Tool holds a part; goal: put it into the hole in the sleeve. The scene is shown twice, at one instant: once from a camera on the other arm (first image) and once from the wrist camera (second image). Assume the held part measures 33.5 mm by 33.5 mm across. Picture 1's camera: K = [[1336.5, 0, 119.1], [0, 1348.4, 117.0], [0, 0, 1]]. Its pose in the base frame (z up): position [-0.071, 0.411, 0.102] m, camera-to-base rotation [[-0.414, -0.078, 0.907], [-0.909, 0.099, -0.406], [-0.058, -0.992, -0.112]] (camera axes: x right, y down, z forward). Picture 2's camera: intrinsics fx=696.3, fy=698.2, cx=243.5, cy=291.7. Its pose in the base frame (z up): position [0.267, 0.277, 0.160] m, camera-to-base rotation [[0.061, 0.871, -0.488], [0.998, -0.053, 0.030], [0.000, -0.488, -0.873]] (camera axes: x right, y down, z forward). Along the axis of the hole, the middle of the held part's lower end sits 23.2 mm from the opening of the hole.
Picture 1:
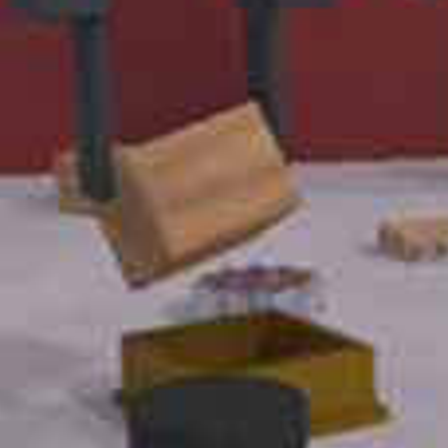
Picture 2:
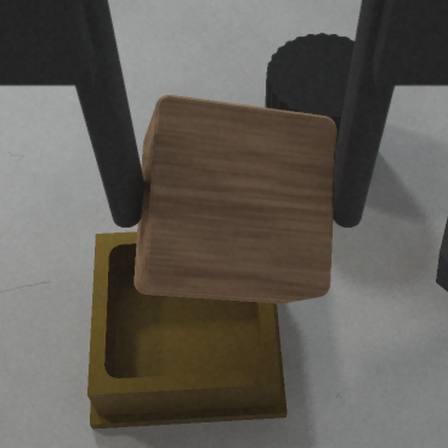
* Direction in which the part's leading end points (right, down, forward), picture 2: [-0.24, 0.07, 0.97]
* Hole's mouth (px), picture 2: [182, 304]
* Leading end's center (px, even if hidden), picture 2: [218, 219]
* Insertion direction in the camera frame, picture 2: [0.00, 0.49, 0.87]
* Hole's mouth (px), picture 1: [242, 340]
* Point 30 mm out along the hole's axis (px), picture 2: [170, 232]
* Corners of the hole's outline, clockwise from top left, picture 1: [138, 335], [269, 311], [352, 345], [210, 373]
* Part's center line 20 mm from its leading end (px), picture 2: [240, 201]
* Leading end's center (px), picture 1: [215, 250]
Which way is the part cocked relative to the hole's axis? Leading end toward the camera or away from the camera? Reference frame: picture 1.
Toward
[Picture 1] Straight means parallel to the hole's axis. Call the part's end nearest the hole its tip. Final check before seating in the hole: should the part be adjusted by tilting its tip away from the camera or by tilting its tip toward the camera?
It should be adjusted by tilting its tip 17.5° away from the camera.
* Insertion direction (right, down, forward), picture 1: [0.06, 0.99, 0.11]
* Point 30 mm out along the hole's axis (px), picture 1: [235, 208]
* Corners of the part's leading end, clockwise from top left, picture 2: [146, 135], [295, 153], [288, 301], [136, 291]
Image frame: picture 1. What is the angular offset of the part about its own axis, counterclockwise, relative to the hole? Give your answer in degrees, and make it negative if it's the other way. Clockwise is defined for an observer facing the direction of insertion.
-3.5
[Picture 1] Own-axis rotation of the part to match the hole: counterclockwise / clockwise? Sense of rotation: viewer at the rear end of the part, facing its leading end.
Counterclockwise
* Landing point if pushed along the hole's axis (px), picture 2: [221, 276]
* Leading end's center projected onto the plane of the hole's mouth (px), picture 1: [220, 354]
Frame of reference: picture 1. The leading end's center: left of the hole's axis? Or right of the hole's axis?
Left
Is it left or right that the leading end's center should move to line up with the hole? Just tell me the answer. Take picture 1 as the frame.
Right
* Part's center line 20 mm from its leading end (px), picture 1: [176, 167]
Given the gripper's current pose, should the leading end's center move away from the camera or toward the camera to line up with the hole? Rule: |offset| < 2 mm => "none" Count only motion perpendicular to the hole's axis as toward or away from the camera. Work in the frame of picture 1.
Away
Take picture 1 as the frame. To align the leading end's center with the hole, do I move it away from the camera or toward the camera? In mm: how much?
Away, 11 mm
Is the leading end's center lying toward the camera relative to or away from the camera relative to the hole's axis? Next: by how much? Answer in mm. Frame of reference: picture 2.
Away, 7 mm
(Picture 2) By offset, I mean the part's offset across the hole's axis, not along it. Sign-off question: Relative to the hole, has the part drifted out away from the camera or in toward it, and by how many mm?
Out away from the camera, 7 mm
